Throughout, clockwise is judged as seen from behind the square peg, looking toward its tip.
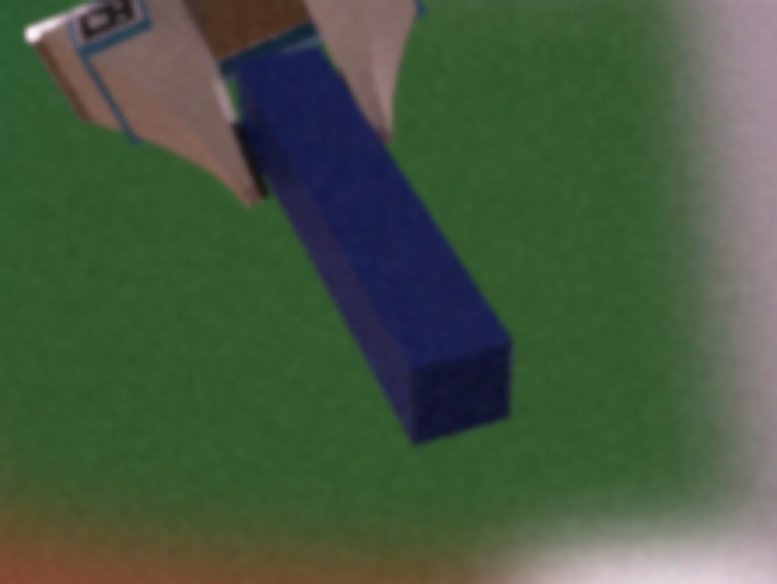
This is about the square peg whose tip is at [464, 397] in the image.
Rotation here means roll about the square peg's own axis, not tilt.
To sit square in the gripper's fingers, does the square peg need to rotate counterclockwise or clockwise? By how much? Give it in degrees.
18 degrees clockwise
